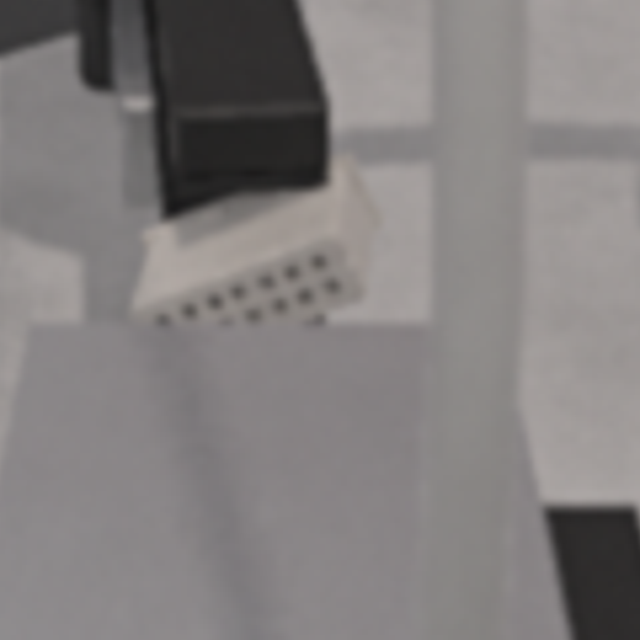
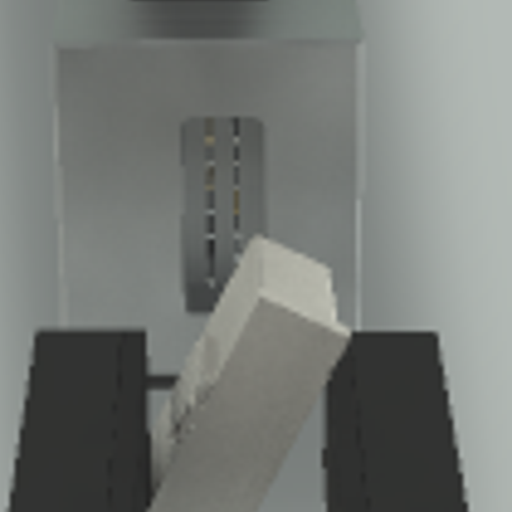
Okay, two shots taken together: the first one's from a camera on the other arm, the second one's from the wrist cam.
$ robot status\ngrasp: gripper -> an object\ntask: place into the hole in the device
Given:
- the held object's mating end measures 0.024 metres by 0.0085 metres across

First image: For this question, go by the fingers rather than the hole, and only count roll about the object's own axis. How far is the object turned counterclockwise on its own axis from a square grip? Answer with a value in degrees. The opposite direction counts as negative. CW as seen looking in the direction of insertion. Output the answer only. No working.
-26

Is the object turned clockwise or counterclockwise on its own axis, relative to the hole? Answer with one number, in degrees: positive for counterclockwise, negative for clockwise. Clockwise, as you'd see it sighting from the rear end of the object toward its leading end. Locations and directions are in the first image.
-26

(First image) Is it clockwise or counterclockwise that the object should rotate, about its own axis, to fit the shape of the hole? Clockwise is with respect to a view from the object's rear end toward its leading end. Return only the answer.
counterclockwise

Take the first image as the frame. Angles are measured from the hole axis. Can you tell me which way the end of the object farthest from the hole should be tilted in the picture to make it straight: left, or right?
Left

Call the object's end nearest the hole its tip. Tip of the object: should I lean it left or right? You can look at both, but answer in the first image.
Right.

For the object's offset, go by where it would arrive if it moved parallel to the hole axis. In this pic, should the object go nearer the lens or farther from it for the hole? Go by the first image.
Farther

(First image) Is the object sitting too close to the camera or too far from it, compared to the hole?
Too close
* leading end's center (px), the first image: (247,304)
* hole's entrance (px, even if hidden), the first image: (260,464)
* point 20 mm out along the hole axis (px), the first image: (261,342)
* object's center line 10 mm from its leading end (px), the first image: (257,254)
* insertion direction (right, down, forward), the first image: [0.00, 0.37, -0.93]
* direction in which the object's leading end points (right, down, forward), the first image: [-0.10, 0.37, -0.92]
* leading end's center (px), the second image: (239,351)
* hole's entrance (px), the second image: (223,218)
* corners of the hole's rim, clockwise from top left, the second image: (180,118), (264,117), (265,315), (184,315)
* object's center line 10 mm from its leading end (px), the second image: (241,400)
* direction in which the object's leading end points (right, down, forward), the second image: [0.03, -0.19, 0.98]
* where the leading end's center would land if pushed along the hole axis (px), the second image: (236,229)
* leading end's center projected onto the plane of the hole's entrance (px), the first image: (244,450)

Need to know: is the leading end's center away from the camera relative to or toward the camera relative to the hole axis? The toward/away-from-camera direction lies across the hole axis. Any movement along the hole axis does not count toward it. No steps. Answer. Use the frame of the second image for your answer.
away

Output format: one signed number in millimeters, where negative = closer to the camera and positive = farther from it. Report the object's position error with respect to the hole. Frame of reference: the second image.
1
